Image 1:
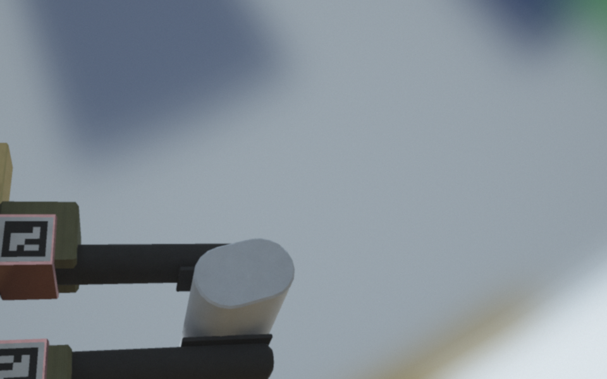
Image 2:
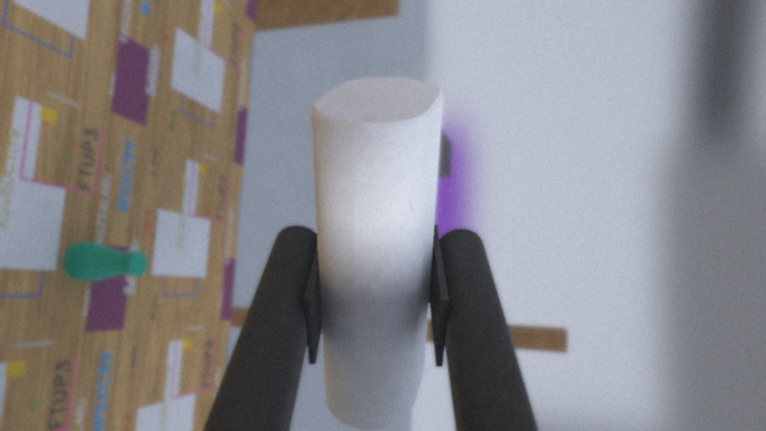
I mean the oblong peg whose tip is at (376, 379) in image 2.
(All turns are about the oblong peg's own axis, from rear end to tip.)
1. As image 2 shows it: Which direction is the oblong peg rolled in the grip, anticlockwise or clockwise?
Clockwise
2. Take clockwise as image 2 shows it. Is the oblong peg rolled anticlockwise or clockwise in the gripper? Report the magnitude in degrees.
15 degrees clockwise
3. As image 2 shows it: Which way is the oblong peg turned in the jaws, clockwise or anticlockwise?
Clockwise
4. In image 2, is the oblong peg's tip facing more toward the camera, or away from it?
Away
